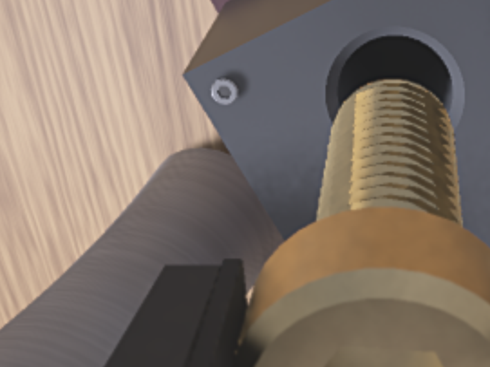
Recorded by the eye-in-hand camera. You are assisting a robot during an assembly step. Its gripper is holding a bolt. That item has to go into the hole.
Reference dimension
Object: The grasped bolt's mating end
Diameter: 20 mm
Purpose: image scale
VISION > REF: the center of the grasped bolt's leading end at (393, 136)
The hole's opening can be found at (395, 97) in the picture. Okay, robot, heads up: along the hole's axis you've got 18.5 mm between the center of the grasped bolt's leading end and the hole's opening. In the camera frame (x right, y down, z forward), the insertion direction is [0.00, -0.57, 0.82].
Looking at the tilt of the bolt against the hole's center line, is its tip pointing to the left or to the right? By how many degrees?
left, 0.1 deg

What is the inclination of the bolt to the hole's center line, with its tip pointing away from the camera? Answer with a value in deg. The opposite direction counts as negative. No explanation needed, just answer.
-0.5
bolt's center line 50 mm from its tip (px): (386, 304)
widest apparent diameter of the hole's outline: 117 px
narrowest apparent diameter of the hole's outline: 113 px
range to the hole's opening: 17.4 cm
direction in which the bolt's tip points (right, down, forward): [0.00, -0.58, 0.82]
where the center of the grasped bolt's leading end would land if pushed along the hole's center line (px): (394, 96)
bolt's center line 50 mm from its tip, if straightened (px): (385, 300)
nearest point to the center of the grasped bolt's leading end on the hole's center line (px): (393, 137)
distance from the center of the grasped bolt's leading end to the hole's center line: 0.000 m
